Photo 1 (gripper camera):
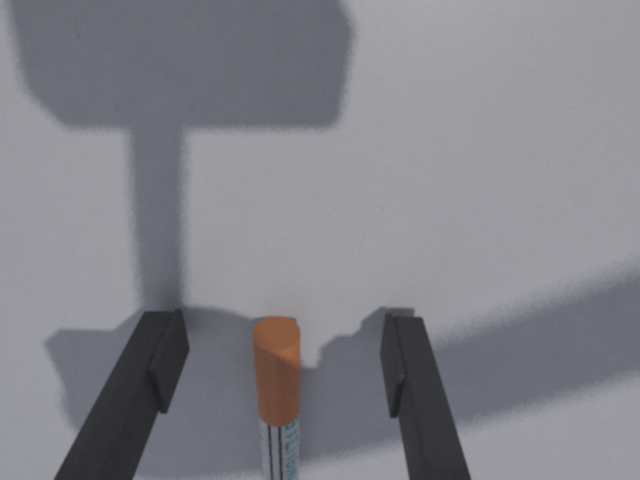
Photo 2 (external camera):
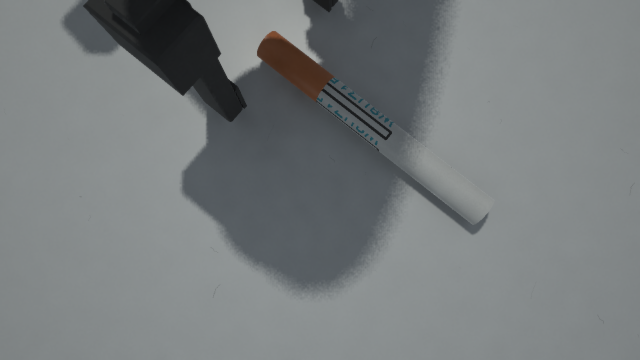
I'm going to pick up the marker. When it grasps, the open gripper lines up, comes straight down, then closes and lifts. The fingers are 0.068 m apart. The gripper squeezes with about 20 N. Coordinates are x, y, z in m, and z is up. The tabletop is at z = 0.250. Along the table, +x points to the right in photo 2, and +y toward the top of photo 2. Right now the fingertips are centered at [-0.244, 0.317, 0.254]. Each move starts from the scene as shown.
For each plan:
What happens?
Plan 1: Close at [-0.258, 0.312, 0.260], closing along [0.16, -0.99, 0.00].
It slips out as the fingers close.
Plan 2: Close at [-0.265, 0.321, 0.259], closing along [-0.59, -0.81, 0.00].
The fingers miss it, and close on air.
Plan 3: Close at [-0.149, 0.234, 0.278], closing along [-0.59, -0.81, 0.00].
The fingers miss it, and close on air.
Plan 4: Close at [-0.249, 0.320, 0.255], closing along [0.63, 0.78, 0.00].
It's held firmly, and lifts cleanly.
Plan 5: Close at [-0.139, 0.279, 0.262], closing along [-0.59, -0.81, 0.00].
A finger hits the marker on the way in.
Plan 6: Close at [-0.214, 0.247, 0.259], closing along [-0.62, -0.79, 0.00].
A finger hits the marker on the way in.
